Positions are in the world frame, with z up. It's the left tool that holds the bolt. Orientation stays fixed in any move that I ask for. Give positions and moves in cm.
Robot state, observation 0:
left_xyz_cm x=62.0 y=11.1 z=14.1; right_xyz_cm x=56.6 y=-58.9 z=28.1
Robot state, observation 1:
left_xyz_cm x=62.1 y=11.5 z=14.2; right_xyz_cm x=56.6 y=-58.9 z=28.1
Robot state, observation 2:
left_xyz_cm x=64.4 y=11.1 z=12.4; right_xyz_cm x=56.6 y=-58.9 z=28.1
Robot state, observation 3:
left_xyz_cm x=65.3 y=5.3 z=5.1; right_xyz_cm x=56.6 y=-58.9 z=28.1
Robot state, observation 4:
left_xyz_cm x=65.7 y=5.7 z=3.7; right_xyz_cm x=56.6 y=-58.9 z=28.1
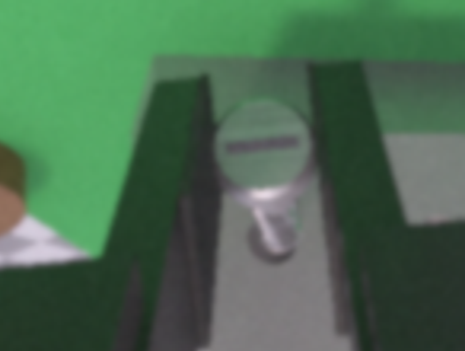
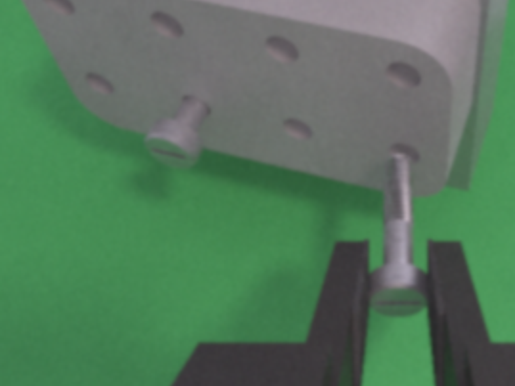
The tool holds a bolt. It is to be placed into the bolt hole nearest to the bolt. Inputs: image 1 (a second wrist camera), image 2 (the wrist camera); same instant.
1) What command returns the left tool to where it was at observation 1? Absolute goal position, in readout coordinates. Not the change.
x=62.1 y=11.5 z=14.2
